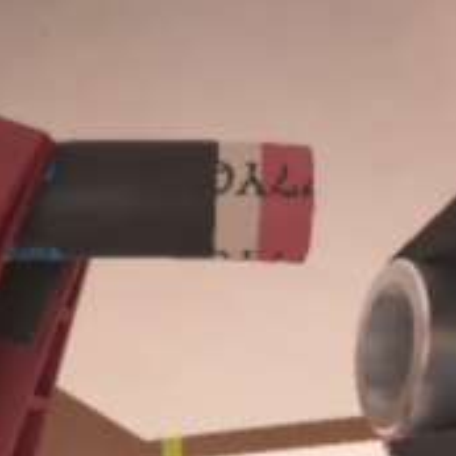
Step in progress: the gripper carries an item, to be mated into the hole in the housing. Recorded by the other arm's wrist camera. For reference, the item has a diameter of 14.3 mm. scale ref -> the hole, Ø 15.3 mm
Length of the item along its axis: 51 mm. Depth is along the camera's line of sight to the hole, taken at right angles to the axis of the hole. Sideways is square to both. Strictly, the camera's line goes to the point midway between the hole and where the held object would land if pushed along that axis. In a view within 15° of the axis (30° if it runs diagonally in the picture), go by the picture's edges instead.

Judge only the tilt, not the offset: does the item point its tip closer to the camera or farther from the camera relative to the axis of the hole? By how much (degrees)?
closer, 10 degrees

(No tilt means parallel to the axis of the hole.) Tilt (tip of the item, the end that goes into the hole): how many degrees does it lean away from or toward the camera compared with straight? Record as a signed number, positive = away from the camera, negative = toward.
-10°
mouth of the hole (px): [386, 345]
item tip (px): [307, 204]
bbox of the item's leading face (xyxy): [300, 145, 316, 263]
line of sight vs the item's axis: 83 degrees
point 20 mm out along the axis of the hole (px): [220, 327]
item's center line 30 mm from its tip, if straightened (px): [47, 177]
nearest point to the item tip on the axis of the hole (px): [301, 335]
